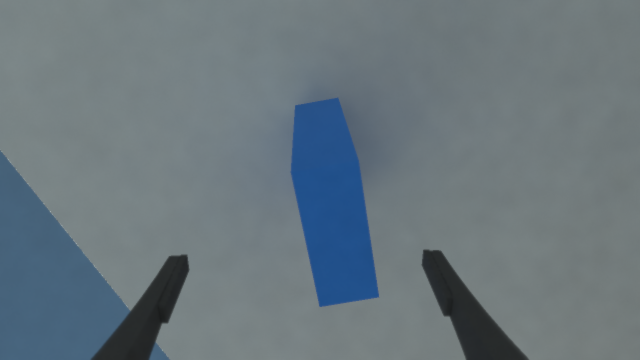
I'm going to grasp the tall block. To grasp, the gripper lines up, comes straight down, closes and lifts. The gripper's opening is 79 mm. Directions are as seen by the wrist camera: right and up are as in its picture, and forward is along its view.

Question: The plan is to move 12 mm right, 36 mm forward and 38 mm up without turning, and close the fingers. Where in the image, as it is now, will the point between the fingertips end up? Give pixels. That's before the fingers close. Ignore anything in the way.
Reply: (336, 153)

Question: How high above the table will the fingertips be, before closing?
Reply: 80 mm

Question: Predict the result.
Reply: It's held firmly, and lifts cleanly.

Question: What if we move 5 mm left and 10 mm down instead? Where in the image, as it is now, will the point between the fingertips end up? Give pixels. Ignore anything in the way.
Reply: (292, 287)

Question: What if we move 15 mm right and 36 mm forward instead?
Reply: (345, 244)

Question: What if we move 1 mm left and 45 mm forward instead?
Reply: (306, 241)
